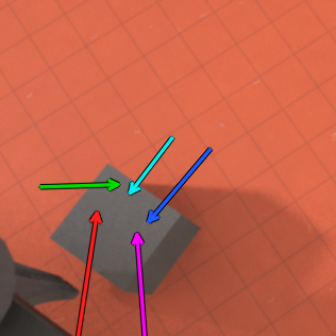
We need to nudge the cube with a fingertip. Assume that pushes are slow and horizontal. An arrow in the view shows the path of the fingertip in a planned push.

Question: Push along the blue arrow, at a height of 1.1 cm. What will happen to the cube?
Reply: It slides along with almost no turn.
